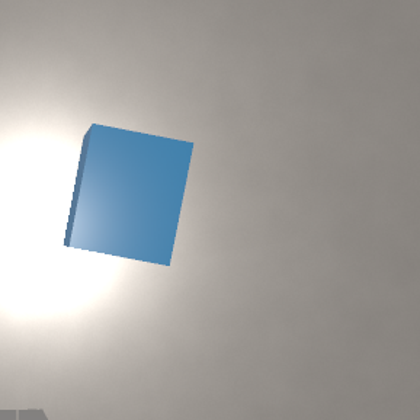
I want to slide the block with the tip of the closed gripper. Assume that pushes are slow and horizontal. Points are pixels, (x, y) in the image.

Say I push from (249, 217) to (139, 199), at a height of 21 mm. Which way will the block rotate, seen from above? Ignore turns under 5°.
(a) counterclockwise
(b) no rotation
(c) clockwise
b
